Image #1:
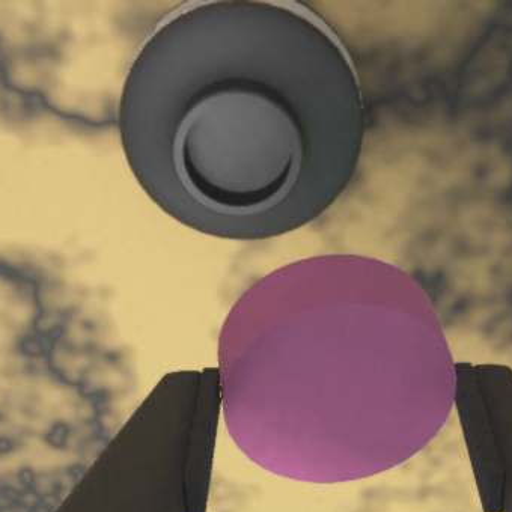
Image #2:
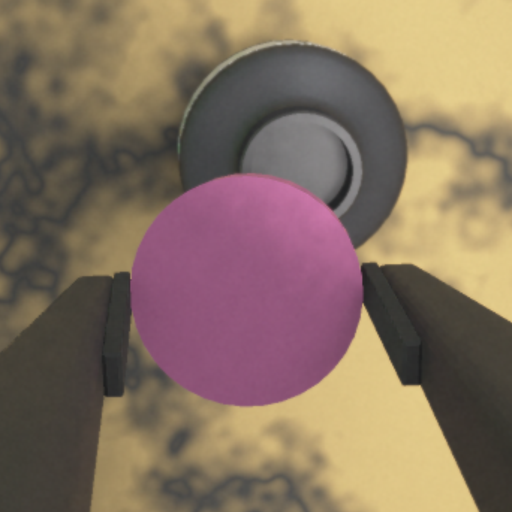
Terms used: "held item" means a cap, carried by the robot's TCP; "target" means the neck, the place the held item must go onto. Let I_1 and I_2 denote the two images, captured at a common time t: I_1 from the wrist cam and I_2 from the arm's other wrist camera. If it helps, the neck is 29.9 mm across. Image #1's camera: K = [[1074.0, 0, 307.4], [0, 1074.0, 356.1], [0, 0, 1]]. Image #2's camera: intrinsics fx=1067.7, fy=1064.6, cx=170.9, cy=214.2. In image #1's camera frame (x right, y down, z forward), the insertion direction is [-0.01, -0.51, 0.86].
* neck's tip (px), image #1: [237, 155]
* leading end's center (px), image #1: [328, 346]
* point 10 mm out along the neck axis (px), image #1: [235, 171]
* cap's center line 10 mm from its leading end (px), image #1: [338, 388]
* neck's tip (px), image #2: [301, 172]
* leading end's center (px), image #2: [249, 280]
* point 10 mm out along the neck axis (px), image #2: [307, 180]
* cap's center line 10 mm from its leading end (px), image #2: [245, 290]
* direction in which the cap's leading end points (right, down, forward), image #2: [0.13, -0.07, 0.99]
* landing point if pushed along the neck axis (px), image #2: [224, 178]
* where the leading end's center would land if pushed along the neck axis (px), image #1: [319, 151]

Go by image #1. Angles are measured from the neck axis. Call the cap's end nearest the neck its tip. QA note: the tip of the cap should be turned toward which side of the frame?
Right

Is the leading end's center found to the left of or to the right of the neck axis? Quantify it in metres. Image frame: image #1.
0.0184 m right

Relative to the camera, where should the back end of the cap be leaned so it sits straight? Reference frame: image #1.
Toward the camera

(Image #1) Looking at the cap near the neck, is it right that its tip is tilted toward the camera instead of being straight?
Yes

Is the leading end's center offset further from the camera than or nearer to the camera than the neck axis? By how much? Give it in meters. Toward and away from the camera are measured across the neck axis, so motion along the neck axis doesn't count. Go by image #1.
0.0022 m nearer

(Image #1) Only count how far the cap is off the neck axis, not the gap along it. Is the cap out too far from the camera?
No

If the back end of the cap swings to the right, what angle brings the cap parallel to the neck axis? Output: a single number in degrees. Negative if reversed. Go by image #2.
7

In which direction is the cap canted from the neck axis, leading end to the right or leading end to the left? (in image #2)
right

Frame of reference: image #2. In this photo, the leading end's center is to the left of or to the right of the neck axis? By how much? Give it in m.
0.0185 m left

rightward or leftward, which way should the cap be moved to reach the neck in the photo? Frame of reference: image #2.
rightward
